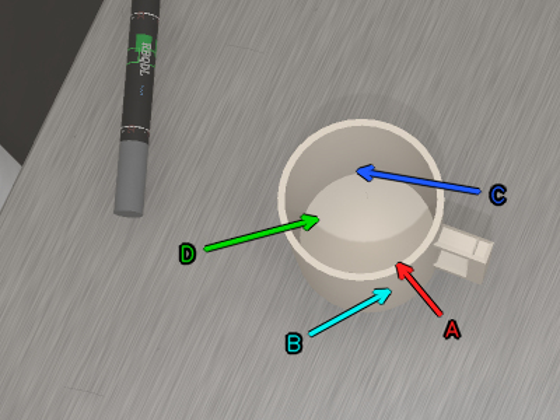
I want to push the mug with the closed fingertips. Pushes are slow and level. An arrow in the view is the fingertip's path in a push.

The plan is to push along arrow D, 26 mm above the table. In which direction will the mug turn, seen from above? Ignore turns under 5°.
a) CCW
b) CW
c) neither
b
